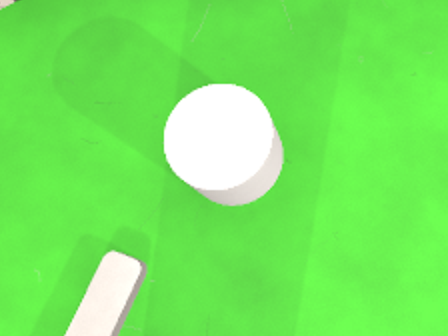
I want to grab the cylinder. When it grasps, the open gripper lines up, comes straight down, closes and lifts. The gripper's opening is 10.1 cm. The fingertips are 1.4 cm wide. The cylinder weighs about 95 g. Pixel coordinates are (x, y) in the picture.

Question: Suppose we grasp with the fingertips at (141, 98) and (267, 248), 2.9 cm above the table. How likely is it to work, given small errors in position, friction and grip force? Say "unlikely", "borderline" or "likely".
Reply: borderline
